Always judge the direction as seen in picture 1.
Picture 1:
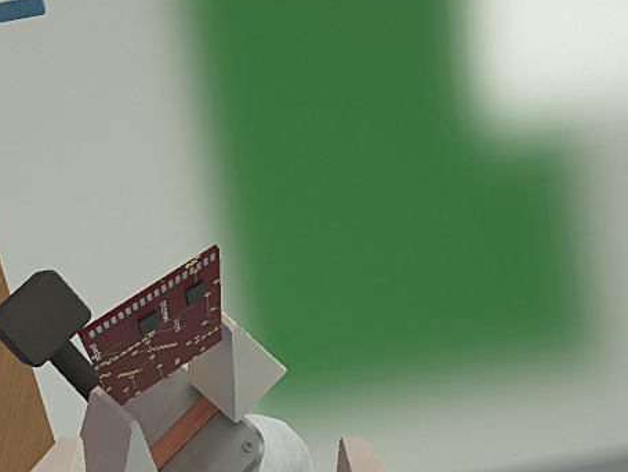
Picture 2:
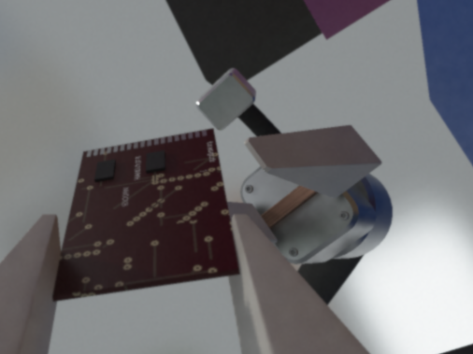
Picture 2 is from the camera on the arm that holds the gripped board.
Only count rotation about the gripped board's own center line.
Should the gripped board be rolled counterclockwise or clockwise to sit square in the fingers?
counterclockwise
